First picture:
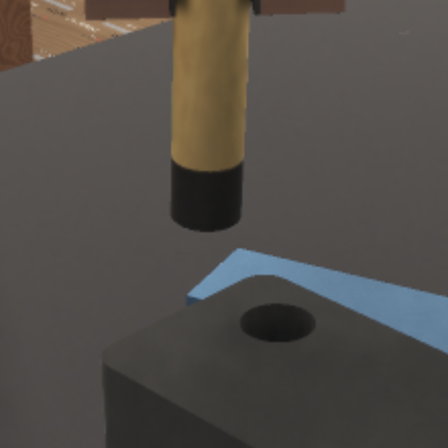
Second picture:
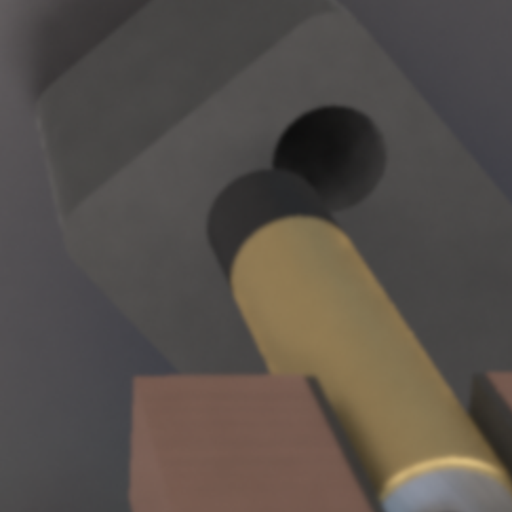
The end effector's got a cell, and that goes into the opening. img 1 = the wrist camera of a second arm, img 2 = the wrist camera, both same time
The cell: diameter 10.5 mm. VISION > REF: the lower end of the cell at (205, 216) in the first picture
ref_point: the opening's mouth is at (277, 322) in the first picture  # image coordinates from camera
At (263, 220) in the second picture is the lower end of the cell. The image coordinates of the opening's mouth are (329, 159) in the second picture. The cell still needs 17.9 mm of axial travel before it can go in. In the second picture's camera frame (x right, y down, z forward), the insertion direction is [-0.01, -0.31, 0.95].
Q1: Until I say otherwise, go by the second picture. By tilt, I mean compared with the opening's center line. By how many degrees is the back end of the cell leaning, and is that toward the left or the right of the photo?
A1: 2°, toward the right.
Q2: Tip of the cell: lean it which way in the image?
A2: Right
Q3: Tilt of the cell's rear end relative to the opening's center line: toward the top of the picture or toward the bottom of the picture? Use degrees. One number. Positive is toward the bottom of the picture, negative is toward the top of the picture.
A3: 2
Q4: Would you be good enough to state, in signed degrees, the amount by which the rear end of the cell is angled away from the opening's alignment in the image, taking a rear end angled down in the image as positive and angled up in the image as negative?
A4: +2°
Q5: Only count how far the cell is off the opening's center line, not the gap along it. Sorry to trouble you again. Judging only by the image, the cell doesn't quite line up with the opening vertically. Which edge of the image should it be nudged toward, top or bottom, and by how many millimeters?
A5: Bottom, 1 mm
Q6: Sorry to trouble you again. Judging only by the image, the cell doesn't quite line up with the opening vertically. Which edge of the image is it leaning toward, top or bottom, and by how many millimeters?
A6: Top, 1 mm
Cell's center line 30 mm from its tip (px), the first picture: (211, 26)
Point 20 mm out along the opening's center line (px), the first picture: (279, 204)
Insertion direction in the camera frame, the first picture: [0.02, 0.89, 0.45]
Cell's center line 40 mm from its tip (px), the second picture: (420, 495)
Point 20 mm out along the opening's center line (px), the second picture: (389, 241)
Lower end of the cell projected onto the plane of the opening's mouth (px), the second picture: (224, 149)
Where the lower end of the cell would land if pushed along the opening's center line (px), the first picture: (206, 321)
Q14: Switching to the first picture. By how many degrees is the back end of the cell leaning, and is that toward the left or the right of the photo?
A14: 2°, toward the right.
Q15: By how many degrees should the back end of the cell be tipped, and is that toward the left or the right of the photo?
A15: 2°, toward the left.
